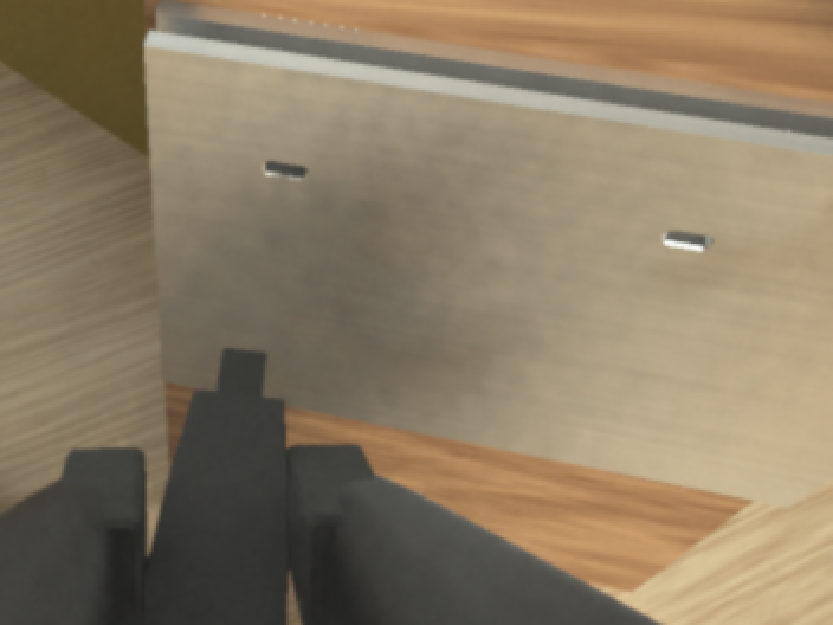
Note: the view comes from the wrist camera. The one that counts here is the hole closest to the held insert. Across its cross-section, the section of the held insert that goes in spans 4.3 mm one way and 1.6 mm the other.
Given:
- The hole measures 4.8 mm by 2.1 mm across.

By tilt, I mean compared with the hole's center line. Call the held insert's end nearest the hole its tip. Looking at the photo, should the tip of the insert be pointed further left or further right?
It should be pointed further right.
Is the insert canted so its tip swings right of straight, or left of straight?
Left
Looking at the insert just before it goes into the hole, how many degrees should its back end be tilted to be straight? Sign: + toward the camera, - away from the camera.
+7.7°
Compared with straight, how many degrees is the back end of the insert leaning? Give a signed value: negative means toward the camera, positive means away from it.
+7.7°
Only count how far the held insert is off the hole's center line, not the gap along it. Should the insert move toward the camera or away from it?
away
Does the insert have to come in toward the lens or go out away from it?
out
